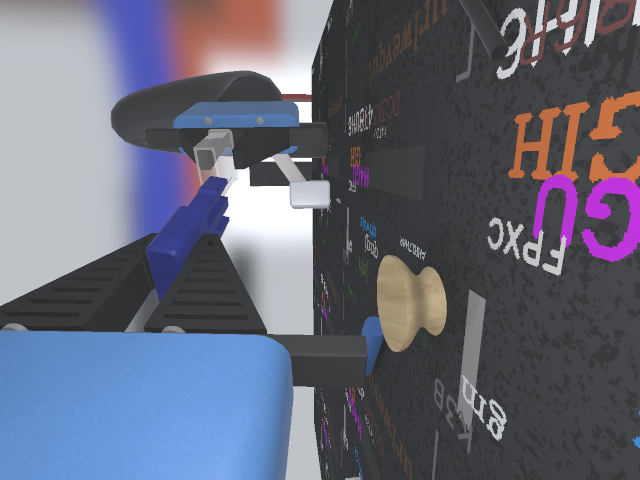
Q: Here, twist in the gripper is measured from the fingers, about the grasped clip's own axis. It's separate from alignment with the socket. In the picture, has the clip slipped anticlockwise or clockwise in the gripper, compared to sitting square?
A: clockwise
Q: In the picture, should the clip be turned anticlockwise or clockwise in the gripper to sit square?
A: anticlockwise
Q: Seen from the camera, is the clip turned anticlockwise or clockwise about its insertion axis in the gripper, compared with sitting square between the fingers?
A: Clockwise
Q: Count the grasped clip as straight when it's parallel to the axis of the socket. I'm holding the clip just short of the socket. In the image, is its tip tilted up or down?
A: Up
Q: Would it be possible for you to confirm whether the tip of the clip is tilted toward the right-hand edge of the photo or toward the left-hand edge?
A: It is tilted toward the right-hand edge.
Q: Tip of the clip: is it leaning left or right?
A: Right.
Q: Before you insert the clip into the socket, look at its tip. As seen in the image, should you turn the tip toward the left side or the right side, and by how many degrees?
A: The left side, 4 degrees
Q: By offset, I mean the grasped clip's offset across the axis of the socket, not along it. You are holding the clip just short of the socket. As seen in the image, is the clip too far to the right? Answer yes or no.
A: Yes
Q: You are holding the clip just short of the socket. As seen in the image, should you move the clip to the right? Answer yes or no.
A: No
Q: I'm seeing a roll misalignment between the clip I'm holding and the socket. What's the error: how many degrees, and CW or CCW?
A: 8° CW
